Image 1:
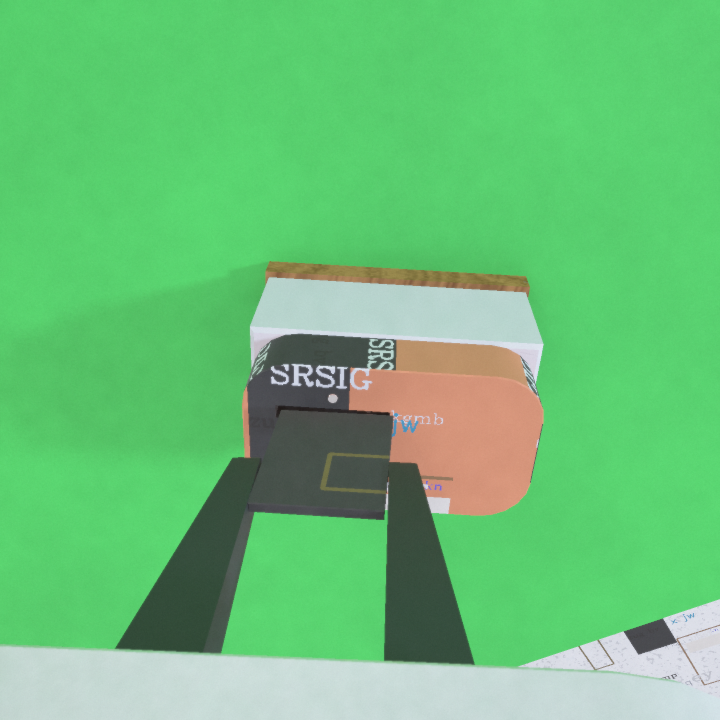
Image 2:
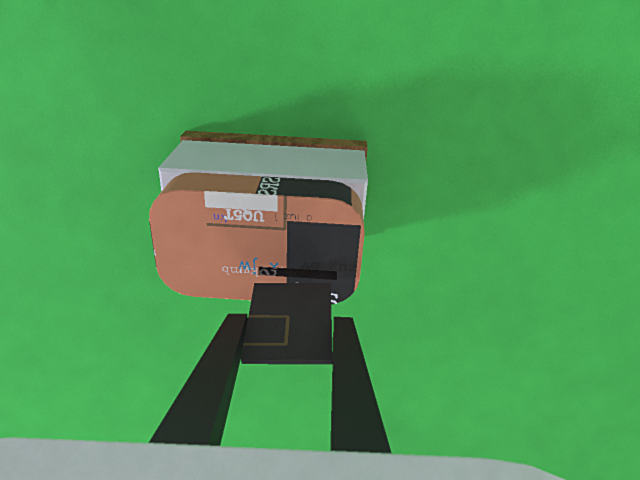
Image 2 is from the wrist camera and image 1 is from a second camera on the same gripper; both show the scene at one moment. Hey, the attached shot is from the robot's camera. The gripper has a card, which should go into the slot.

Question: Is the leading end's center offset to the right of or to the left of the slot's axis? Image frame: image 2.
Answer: left
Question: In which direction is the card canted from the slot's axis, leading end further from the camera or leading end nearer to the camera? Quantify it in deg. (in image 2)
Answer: 3° nearer
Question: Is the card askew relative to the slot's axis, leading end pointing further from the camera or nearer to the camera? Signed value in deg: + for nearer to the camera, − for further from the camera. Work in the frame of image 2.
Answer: 3
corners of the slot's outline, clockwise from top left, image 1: (274, 405), (390, 412), (389, 424), (275, 417)
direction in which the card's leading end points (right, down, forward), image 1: [0.09, -0.45, 0.89]
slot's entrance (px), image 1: (332, 414)
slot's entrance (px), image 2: (297, 273)
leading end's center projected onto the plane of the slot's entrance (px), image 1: (338, 406)
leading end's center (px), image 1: (337, 416)
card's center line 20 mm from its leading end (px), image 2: (289, 329)
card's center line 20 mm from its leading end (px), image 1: (324, 471)
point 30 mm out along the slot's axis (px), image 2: (288, 335)
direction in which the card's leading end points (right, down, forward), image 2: [0.01, -0.56, 0.83]
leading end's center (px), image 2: (292, 285)
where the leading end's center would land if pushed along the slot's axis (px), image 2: (293, 278)
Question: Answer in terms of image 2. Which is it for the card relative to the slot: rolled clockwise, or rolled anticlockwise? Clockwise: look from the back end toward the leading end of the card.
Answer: anticlockwise
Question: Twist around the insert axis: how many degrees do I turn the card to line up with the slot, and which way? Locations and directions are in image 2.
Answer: 2°, clockwise
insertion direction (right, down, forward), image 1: [0.05, -0.51, 0.86]
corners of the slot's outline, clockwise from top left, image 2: (258, 266), (337, 271), (336, 280), (258, 275)
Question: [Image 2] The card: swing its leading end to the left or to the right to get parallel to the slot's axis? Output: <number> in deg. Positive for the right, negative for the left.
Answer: 3
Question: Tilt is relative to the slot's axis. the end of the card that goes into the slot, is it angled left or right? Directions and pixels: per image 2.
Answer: left
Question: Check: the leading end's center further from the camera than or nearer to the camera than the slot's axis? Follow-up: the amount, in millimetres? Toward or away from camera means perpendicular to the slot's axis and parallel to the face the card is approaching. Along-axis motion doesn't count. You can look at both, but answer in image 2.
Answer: 2.3 mm further
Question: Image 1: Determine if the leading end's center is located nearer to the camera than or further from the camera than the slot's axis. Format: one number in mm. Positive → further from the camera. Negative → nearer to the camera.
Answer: -2.3
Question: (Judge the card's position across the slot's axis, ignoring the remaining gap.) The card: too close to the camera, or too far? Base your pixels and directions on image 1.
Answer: Too close
